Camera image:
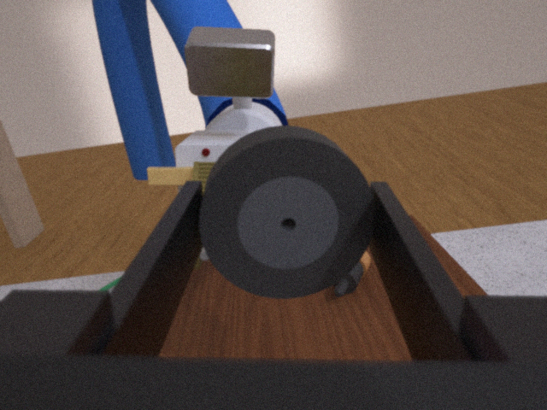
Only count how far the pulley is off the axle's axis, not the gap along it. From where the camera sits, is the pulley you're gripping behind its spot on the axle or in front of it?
In front
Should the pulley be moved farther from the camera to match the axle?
Yes
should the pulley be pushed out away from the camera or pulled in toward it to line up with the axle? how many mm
pushed out away from the camera, 25.5 mm
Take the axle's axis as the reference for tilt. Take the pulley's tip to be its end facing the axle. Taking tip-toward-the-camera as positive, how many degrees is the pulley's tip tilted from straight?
3 degrees
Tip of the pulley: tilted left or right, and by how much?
Left by 6°
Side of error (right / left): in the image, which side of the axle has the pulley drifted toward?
Right
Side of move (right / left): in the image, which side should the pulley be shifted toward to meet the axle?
Left
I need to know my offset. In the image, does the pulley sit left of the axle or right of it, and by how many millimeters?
Right of it, 21.9 mm
